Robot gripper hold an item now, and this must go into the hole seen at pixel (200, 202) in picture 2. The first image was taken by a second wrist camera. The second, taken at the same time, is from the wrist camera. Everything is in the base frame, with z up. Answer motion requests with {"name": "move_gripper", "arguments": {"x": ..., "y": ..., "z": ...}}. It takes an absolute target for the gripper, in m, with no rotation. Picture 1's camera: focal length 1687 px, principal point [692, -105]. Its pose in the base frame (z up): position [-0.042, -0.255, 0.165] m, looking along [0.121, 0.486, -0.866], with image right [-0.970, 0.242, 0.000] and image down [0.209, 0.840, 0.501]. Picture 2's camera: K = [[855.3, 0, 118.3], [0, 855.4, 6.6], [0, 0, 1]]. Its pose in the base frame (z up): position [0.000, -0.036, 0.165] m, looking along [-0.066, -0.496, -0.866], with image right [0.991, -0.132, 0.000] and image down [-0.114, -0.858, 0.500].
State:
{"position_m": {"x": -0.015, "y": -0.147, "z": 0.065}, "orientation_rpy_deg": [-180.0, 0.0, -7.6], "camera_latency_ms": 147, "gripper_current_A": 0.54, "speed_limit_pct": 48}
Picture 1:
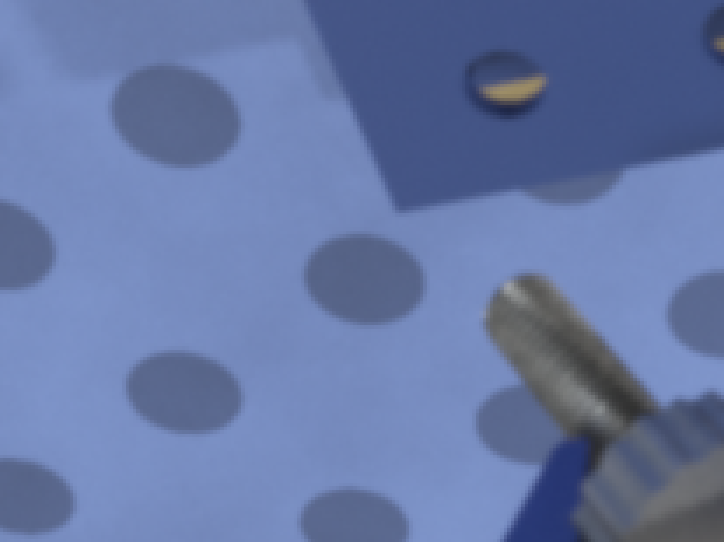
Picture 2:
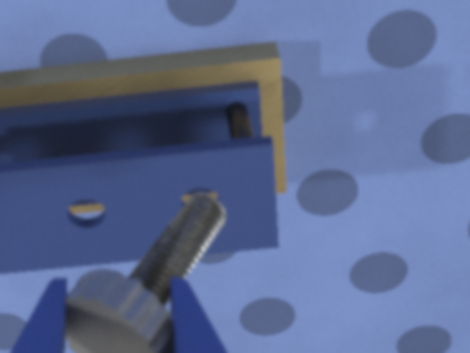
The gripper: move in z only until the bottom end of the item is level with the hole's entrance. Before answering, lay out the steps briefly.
Now at {"x": -0.015, "y": -0.147, "z": 0.065}
Move by {"x": 0.000, "y": 0.000, "z": -0.017}
x: -0.015 + 0.000 = -0.015
y: -0.147 + 0.000 = -0.147
z: 0.065 - 0.017 = 0.048
Answer: {"name": "move_gripper", "arguments": {"x": -0.015, "y": -0.147, "z": 0.048}}
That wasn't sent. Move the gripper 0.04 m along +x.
{"name": "move_gripper", "arguments": {"x": 0.025, "y": -0.147, "z": 0.065}}
